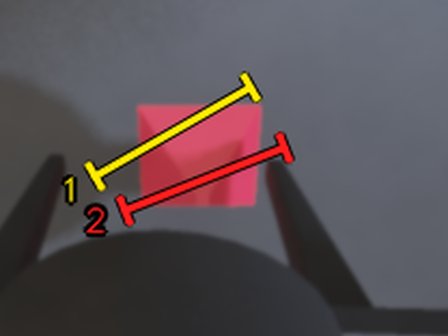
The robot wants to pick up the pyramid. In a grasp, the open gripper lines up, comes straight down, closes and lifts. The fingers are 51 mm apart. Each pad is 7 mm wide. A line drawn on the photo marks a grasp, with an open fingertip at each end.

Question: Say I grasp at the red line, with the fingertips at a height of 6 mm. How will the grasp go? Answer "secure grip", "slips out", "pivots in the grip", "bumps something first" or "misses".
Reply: slips out
